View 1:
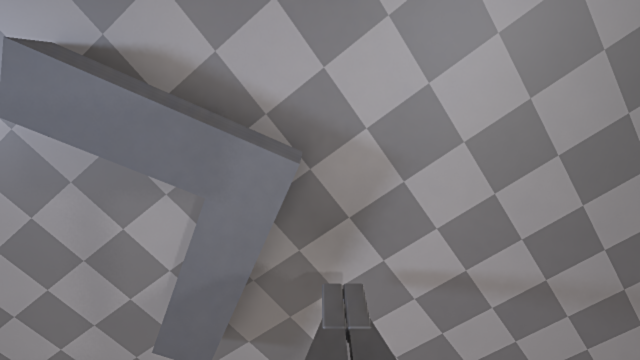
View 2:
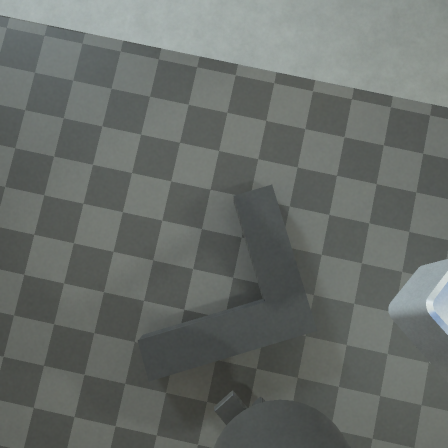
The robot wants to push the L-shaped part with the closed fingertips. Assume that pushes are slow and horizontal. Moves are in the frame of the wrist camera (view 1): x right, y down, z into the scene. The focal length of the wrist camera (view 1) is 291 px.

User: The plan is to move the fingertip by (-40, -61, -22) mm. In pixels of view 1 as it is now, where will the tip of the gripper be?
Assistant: (247, 160)

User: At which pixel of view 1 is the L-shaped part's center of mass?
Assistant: (190, 210)

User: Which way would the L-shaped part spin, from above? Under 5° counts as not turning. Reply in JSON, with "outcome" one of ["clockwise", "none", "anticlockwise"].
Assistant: {"outcome": "anticlockwise"}
